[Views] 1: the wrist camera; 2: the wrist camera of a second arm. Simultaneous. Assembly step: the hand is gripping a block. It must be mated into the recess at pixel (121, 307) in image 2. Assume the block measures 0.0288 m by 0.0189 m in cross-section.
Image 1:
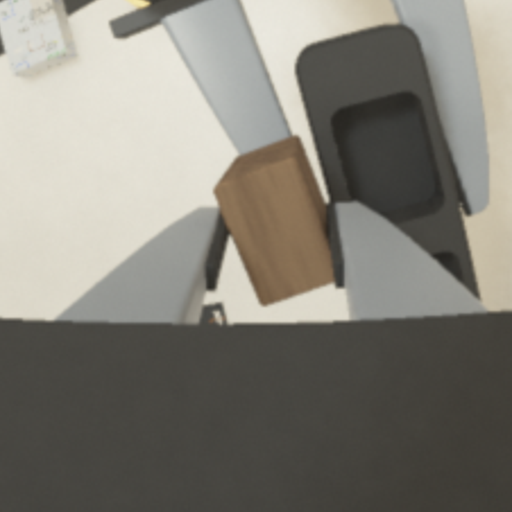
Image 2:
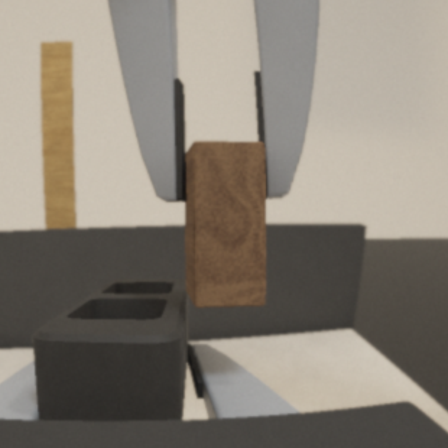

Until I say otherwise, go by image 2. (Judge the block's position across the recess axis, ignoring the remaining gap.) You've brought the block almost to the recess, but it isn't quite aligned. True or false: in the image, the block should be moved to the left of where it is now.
True
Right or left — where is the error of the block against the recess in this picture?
Right
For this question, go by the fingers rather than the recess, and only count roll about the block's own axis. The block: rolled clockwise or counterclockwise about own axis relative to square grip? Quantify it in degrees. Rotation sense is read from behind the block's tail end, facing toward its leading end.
counterclockwise, 19°
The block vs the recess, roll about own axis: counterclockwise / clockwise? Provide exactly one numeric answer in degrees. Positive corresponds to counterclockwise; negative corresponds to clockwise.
6
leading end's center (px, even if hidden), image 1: [285, 195]
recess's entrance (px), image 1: [388, 161]
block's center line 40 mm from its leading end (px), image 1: [278, 232]
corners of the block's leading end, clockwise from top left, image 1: [235, 158], [298, 135], [335, 230], [273, 252]
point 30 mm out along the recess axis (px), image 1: [402, 185]
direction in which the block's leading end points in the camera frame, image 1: [0.02, -0.06, 1.00]
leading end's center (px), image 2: [222, 297]
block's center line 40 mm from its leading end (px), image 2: [220, 157]
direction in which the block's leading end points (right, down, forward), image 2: [0.02, 0.99, 0.12]
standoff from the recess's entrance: 2.8 mm
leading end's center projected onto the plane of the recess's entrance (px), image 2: [221, 307]
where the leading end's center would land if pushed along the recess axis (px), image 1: [285, 192]
